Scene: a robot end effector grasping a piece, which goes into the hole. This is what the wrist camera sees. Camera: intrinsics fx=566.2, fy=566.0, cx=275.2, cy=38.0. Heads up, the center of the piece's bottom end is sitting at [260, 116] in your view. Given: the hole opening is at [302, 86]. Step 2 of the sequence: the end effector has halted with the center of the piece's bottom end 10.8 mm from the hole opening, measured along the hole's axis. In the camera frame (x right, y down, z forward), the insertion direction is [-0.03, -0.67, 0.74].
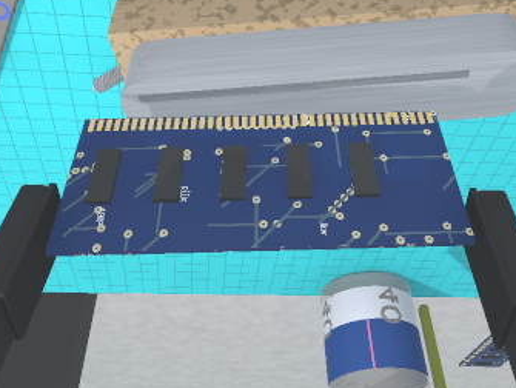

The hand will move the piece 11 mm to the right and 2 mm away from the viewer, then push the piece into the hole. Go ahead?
Not yet. Twist the piece 4 degrees anticlockwise, as seen from its tail end. Then make that move, and guide it straight in.

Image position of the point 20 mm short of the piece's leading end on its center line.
[261, 187]

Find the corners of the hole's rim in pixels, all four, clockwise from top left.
[140, 95], [466, 70], [465, 77], [143, 102]

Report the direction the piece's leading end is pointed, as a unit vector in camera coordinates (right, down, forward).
[-0.02, -0.66, 0.75]

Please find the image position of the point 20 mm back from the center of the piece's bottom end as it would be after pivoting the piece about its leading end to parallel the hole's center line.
[262, 188]

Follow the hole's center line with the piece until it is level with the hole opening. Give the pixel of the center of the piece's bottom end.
[260, 84]
